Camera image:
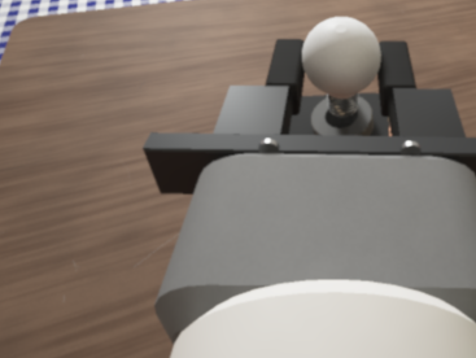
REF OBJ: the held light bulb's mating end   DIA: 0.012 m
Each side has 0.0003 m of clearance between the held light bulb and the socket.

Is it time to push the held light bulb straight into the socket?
No. Tilt the held light bulb's rear end 5 degrees left and 8 degrees away from the camera, pivoting on its leading end. Move the held light bulb 1 mm left and 4 mm towards the camera. Then push it straight in.
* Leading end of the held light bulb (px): (343, 105)
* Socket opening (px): (341, 115)
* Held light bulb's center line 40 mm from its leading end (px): (340, 29)
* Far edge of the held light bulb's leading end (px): (340, 93)
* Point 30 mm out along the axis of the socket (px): (330, 54)
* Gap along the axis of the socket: 1 mm
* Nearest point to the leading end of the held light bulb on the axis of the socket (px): (341, 113)
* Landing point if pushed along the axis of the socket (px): (343, 107)
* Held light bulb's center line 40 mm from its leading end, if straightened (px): (327, 19)
